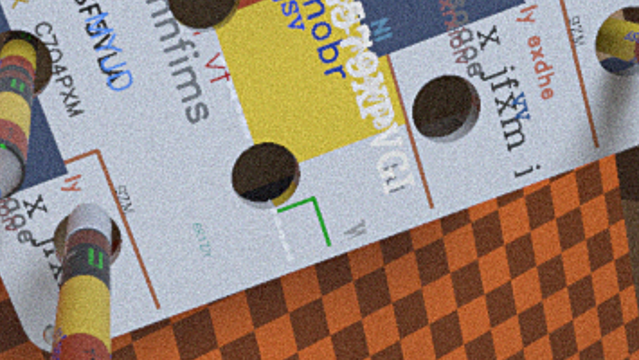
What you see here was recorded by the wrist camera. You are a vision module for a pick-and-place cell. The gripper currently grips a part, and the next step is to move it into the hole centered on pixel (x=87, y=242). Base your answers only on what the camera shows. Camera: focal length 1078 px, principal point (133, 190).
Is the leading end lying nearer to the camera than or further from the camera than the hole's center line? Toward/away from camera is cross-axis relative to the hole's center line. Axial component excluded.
nearer
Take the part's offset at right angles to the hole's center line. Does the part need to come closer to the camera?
No.
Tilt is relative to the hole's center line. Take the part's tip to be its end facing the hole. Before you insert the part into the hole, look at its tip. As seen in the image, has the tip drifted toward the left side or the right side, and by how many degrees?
The right side, 3 degrees
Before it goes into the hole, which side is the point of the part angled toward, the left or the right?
It's angled toward the right.
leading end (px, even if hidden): (89, 222)
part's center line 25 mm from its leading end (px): (86, 275)
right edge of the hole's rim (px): (121, 238)
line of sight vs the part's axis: 19 deg
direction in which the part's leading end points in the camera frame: [-0.02, -0.29, 0.96]
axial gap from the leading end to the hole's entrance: 34.1 mm
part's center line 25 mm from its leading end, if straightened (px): (94, 273)
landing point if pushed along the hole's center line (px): (84, 170)
